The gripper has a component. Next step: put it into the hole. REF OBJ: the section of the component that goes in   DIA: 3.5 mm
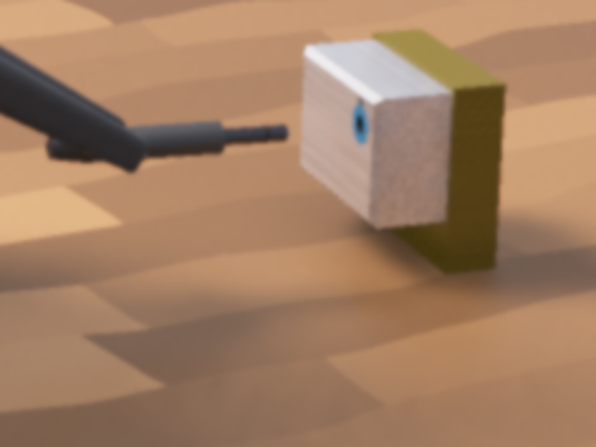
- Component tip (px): [287, 132]
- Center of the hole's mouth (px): [360, 124]
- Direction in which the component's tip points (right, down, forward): [0.92, -0.04, 0.38]
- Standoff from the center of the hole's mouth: 14.5 mm
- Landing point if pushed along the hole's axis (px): [356, 126]
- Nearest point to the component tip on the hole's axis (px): [291, 131]
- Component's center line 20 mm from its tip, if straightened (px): [190, 142]
